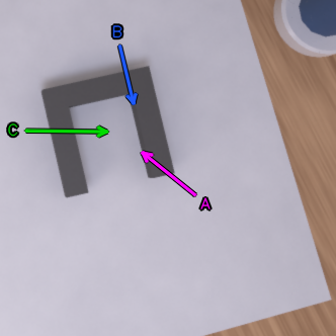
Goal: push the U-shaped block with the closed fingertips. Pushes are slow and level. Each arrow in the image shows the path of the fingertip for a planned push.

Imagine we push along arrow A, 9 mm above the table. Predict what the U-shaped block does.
It slides along with almost no turn.
